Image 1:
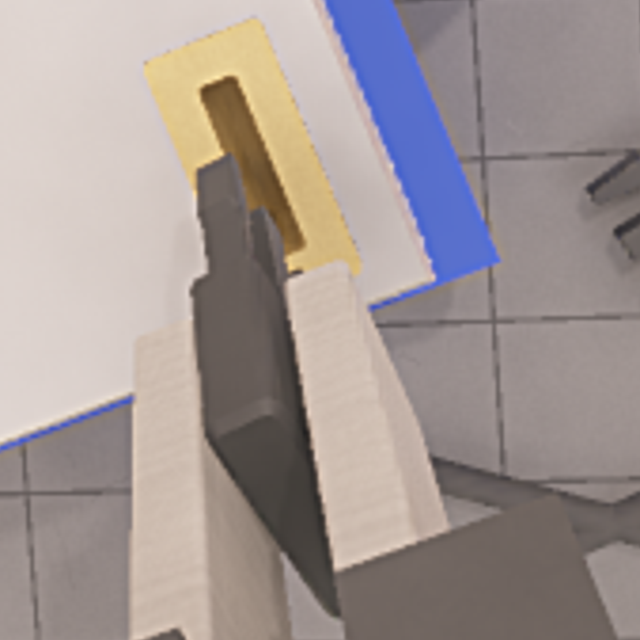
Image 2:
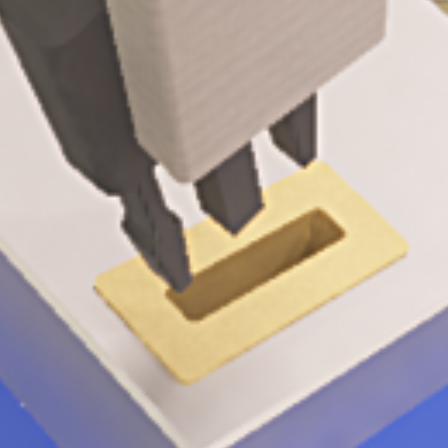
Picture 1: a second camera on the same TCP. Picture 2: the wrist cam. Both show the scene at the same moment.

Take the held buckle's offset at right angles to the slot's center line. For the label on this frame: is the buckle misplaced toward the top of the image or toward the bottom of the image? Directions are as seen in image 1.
Bottom

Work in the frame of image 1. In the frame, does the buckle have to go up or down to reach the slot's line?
It has to go up in the frame.

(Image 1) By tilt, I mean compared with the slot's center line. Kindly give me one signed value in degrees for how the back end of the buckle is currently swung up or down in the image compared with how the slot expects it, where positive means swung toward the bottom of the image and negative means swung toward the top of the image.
+20°

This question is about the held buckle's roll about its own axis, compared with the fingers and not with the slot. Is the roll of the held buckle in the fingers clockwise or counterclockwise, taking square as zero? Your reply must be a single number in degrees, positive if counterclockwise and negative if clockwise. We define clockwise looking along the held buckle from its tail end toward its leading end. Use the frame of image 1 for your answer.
5

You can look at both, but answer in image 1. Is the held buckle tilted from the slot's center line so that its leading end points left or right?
Left

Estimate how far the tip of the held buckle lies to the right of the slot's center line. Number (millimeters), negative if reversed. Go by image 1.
0.5

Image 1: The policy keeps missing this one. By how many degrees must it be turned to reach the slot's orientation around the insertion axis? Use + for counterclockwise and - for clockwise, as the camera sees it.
-5°

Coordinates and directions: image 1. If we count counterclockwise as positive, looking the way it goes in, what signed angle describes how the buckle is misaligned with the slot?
5°

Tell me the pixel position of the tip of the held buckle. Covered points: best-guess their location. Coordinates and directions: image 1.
[253, 226]

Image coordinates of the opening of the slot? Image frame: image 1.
[252, 168]

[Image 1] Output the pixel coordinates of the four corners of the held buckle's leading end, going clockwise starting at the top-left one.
[193, 170], [230, 151], [310, 280], [274, 297]

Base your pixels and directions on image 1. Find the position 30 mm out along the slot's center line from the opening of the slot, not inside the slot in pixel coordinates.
[243, 229]

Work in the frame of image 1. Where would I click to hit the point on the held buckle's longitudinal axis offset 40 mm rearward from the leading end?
[297, 463]

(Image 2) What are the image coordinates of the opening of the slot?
[258, 262]

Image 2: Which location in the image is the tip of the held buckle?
[233, 210]

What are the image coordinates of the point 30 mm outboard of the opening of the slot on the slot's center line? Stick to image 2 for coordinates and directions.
[311, 61]

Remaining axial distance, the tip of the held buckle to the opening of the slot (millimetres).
10.3 mm

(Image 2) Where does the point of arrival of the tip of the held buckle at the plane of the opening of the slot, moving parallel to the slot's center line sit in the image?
[219, 271]

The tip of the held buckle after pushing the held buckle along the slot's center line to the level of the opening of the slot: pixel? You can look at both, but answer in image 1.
[255, 205]

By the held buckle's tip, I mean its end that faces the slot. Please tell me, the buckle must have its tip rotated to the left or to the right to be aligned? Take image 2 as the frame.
To the left.

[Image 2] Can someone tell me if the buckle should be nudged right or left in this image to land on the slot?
It should be nudged right.

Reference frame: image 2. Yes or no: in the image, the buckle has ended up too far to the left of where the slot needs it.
Yes
